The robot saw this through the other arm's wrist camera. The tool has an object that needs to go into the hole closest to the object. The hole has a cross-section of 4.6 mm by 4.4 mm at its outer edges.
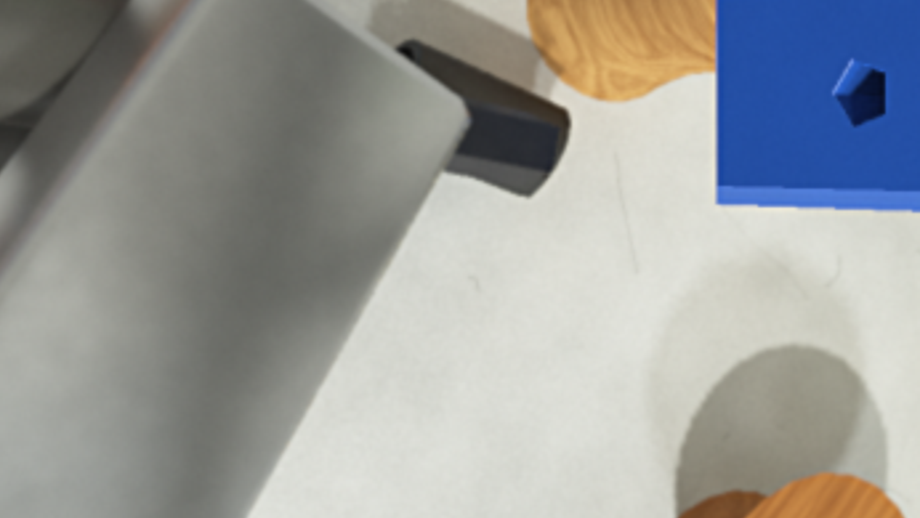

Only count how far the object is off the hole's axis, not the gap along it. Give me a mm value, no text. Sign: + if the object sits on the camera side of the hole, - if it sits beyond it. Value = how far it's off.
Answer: -1

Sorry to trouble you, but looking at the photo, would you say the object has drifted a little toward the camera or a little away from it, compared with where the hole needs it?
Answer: away

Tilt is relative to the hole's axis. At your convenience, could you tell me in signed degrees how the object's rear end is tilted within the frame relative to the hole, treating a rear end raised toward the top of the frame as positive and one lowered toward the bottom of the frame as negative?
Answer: +11°

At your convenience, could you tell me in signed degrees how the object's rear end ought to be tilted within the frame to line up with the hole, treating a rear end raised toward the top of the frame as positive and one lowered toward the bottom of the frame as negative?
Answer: -11°

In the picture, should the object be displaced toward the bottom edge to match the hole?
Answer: No

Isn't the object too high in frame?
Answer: No
